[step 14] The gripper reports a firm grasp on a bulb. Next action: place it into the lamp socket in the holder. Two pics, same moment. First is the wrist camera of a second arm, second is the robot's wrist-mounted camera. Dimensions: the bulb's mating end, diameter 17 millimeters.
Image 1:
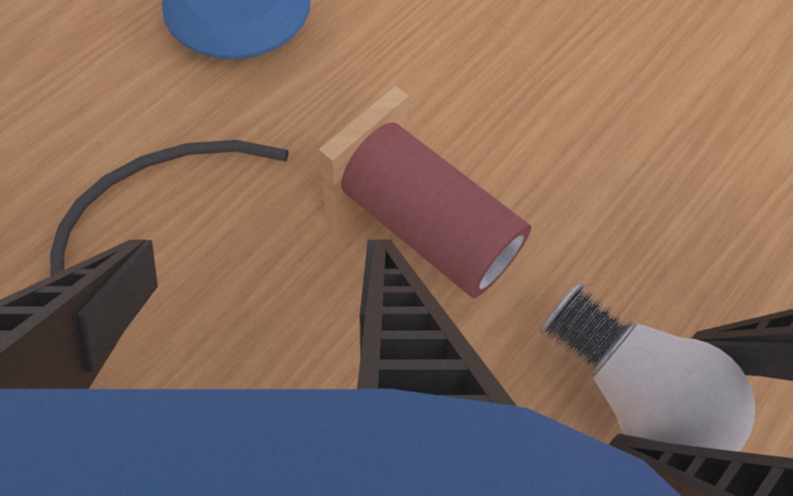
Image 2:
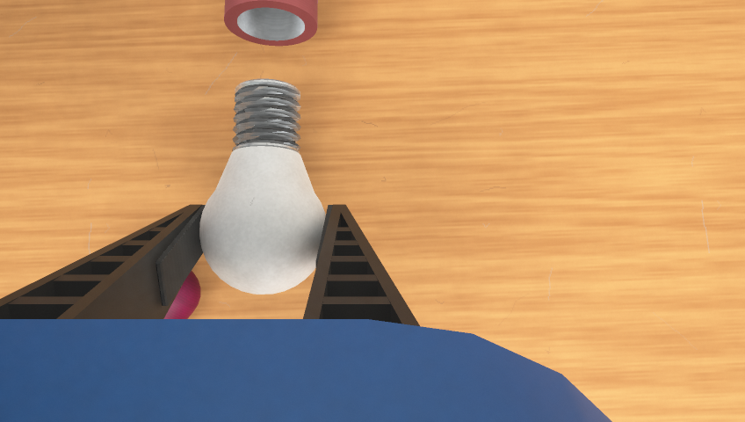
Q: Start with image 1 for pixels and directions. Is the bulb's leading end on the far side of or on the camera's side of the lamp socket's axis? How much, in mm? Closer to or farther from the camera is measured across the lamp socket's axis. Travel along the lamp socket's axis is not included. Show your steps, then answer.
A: Image 1: leading end at [559, 306], lamp socket at [501, 262]
Image 2: leading end at [268, 90], lamp socket at [271, 25]
Let g be the gap along the axis, d the offset away from image 1's camera, and s the offset downward in image 1
s ≈ -0.3 mm
In image 1 it looks 17.9 mm out along the axis: 0.98 g + 0.18 d = 17.9
In image 2 it looks -0.3 mm across the axis (right is positive): 0.61 d - 0.79 s = -0.3
Solving: g = 18.4 mm, d = -0.9 mm
Answer: 0.9 mm to the camera's side
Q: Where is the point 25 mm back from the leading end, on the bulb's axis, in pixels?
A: [643, 372]
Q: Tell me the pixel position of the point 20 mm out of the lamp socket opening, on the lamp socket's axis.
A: [563, 311]
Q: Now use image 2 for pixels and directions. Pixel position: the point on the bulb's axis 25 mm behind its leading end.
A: [265, 186]
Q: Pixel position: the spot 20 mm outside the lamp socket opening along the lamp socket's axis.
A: [268, 97]
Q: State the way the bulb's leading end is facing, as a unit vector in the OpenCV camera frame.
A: [-0.01, -0.99, 0.16]
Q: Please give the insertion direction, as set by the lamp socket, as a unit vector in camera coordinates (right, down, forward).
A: [0.00, -0.99, 0.17]
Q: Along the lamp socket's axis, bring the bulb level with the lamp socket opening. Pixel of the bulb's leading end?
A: [270, 23]
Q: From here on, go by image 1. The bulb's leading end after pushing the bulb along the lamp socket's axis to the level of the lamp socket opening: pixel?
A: [501, 261]
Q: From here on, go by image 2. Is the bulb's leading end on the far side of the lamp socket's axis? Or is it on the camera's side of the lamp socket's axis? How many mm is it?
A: 0.8 mm to the camera's side
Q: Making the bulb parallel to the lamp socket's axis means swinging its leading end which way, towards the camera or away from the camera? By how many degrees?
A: 1° away
